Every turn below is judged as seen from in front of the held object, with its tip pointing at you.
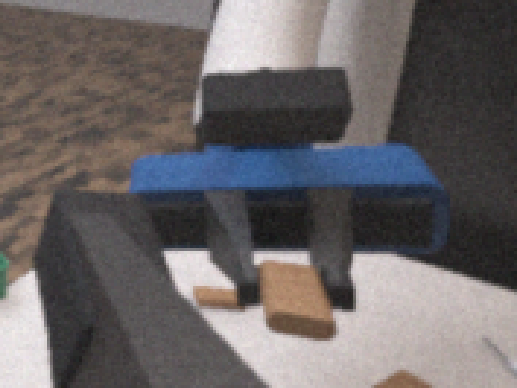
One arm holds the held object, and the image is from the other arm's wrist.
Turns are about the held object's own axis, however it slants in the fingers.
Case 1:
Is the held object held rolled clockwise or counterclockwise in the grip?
clockwise
